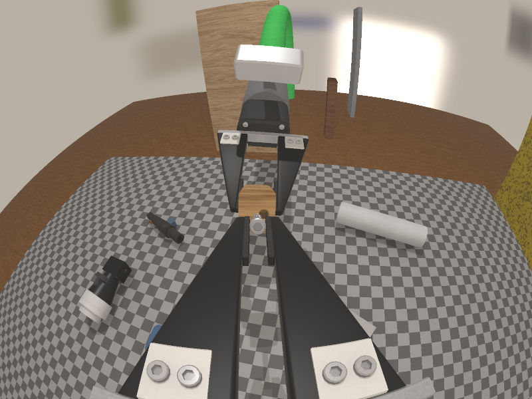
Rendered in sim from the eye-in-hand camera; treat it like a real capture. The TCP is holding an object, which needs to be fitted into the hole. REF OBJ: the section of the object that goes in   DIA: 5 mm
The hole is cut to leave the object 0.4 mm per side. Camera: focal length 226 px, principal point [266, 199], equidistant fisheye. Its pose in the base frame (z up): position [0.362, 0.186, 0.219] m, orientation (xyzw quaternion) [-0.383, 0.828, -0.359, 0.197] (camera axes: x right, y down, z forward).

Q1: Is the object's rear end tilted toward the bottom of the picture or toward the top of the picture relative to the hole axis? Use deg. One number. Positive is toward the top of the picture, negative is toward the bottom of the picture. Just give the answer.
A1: 5
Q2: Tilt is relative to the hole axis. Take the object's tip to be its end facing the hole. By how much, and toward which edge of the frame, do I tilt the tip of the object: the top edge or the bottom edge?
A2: 5° toward the top edge
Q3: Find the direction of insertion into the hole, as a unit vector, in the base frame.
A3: [0.69, -0.47, -0.55]
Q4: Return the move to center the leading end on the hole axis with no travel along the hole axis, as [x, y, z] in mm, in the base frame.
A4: [-2.3, -3.4, 0.0]
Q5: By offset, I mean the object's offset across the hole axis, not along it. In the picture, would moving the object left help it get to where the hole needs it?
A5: No
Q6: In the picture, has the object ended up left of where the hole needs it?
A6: Yes
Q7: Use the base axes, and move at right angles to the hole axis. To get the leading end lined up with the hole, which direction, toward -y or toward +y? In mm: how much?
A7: 3.4 mm -y
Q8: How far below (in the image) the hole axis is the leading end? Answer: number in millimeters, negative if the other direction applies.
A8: 0.4
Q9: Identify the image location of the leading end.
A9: [257, 217]
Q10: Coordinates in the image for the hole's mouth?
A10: [263, 214]
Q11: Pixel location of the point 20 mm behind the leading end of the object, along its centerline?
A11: [257, 223]
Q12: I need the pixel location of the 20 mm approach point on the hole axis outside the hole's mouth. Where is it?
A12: [265, 222]
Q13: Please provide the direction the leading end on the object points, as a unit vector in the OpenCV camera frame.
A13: [-0.04, -0.05, 1.00]
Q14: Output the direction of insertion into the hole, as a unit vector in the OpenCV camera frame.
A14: [-0.04, -0.14, 0.99]
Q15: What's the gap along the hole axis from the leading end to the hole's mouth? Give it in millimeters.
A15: Unclear from nearly end-on: probably 5 to 20 mm. A side view would help.
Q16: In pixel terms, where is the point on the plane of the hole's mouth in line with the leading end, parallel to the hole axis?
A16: [257, 215]
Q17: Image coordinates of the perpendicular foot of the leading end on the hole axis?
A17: [264, 217]
